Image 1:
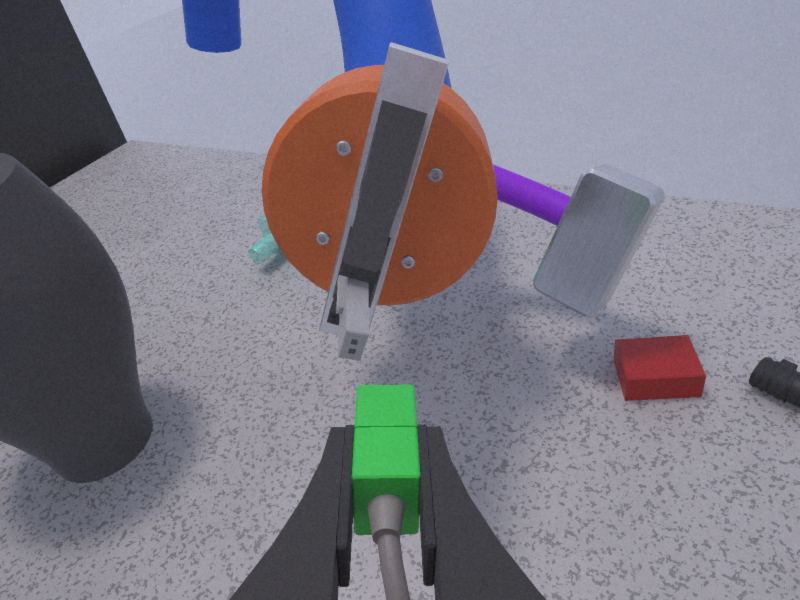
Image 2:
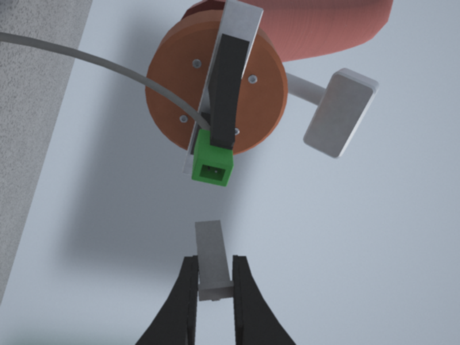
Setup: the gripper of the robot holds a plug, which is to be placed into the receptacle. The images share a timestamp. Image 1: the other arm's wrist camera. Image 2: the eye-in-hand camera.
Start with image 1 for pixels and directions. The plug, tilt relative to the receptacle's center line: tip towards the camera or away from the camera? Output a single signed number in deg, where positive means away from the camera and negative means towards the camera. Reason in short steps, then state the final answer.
Tip at (353, 346)
20 mm back along its center line: (353, 294)
If it were straight, that would be at (356, 302)
The difference has a component of 8.2 px towards the camera
At about 3.26 px/mm, that's 8.2 / 3.26 = 2.5 mm
Its rear end leans asin(2.5 / 20) = 7° that way, so its tip points away from the camera
Answer: +7

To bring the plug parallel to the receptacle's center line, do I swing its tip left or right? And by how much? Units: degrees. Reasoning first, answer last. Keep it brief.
Tip at (353, 346)
20 mm back along its center line: (353, 294)
If it were straight, that would be at (356, 302)
The difference has a component of 2.9 px left
At about 3.82 px/mm, that's 2.9 / 3.82 = 0.8 mm
Its rear end leans asin(0.8 / 20) = 2° that way, so its tip points right
Answer: 2° left

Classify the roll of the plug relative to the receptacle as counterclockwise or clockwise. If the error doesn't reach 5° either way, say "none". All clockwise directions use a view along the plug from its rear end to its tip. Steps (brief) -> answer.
Across its tip, its midline runs from (341, 344) to (364, 348)
Matched to the receptacle, that would run from (341, 346) to (365, 346)
So it's rolled about 15° counterclockwise
Answer: counterclockwise

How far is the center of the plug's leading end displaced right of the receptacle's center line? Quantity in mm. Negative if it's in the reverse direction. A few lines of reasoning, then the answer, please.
Tip at (353, 346), receptacle at (385, 412)
Gap along the axis ≈ 22.4 mm
Pushed straight in, it lands at (348, 410)
Its miss has a component of 37.4 px left
Scale that way ≈ 4.91 px/mm
Offset = 37.4 / 4.91 = 7.6 mm
Answer: -7.6
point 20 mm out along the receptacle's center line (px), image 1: (385, 353)
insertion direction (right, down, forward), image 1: [0.02, 0.52, -0.85]
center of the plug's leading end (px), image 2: (207, 225)
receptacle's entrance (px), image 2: (212, 172)
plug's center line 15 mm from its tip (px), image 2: (211, 259)
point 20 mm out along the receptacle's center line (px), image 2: (211, 205)
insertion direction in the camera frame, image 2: [-0.03, -0.57, 0.82]
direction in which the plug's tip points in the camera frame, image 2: [-0.14, -0.62, 0.77]
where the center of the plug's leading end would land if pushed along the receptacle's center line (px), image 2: (208, 187)

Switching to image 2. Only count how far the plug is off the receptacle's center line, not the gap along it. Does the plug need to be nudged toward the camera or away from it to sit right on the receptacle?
Toward it
